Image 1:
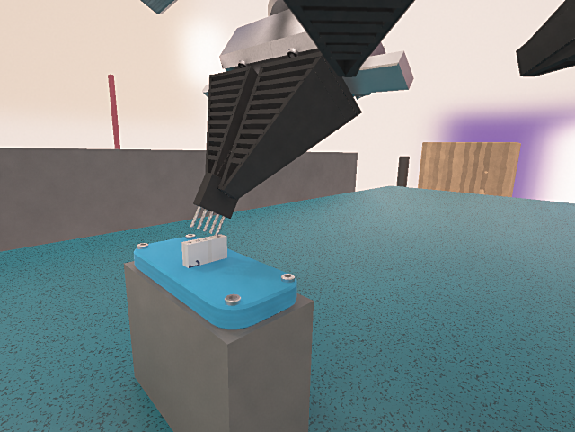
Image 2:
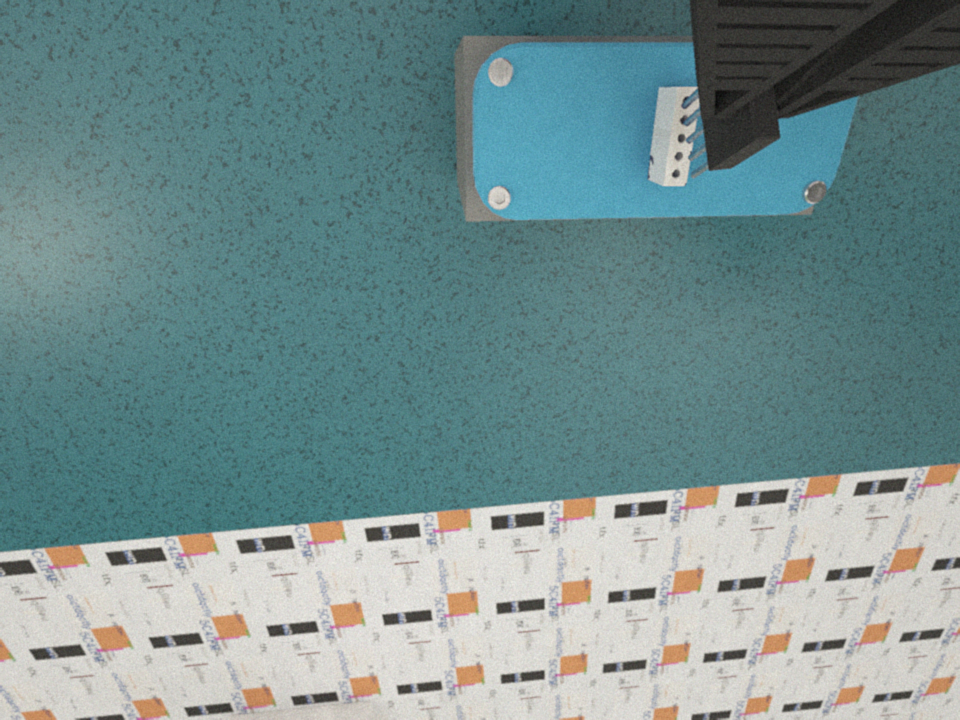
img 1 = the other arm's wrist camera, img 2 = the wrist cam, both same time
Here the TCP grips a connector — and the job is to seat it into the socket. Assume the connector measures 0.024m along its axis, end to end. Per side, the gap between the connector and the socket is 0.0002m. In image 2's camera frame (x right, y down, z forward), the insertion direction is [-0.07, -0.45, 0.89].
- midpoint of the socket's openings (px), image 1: (205, 239)
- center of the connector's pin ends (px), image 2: (688, 140)
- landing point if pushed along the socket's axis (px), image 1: (204, 239)
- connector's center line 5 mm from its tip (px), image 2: (701, 129)
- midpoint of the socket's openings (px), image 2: (682, 138)
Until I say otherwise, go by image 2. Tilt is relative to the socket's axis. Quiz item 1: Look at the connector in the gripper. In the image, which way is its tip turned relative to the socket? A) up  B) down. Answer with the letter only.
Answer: B
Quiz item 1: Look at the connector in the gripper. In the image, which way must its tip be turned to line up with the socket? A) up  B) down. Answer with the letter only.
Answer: A
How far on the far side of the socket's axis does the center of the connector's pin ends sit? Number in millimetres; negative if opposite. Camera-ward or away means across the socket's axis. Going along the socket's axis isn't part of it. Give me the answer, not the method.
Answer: 0
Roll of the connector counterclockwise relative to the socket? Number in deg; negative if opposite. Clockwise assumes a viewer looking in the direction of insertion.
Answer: 5
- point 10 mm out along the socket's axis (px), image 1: (204, 216)
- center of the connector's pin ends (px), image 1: (204, 231)
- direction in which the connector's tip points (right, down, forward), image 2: [-0.10, 0.00, 1.00]
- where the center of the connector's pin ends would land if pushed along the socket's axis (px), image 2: (681, 139)
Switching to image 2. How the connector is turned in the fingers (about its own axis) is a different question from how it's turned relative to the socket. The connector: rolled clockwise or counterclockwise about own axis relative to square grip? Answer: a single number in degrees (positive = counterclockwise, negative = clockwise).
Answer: 5
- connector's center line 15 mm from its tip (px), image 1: (217, 199)
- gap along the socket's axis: 4 mm
